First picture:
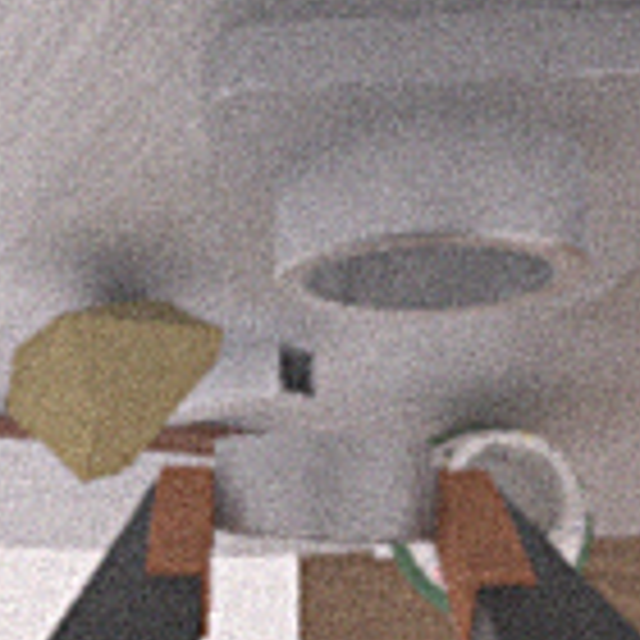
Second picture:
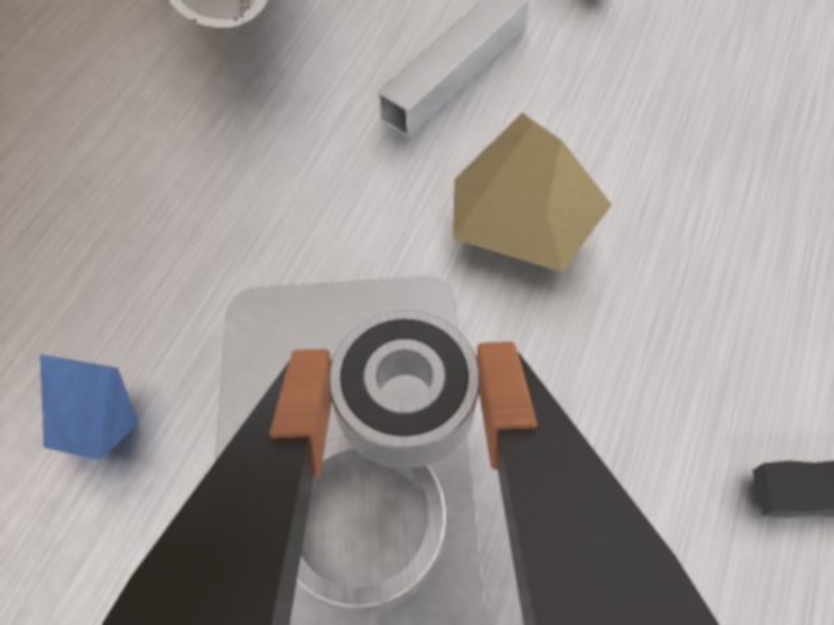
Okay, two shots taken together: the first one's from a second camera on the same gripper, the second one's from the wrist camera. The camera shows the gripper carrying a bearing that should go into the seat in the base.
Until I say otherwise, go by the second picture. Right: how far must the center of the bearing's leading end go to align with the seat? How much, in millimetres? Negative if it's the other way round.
-11
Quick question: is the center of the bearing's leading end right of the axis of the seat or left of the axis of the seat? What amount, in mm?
11 mm right
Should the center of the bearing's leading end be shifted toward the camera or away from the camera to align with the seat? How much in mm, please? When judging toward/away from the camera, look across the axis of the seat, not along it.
13 mm toward
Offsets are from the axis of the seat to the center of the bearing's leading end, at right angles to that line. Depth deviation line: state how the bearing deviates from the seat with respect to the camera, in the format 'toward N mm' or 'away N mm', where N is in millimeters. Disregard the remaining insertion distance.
away 13 mm
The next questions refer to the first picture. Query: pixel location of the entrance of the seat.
[426, 281]
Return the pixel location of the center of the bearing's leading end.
[324, 446]
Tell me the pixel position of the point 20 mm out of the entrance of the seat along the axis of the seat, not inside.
[433, 495]
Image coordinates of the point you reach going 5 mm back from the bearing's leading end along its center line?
[323, 494]
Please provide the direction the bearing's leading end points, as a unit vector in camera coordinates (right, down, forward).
[0.05, -0.98, 0.19]
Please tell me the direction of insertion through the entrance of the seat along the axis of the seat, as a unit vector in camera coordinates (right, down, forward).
[0.03, -0.97, 0.22]
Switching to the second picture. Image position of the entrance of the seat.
[359, 514]
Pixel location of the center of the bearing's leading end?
[405, 399]
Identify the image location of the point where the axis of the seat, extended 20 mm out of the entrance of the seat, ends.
[346, 484]
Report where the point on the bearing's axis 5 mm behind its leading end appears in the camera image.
[404, 387]
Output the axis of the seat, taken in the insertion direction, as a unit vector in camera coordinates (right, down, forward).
[0.02, 0.47, 0.88]
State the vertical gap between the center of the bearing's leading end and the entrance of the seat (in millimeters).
14
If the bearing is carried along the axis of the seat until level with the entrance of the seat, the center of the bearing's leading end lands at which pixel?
[408, 427]
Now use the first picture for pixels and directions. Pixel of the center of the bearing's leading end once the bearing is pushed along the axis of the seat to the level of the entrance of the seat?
[323, 318]
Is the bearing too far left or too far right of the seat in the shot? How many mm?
Left, 10 mm
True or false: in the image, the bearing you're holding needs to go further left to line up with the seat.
False
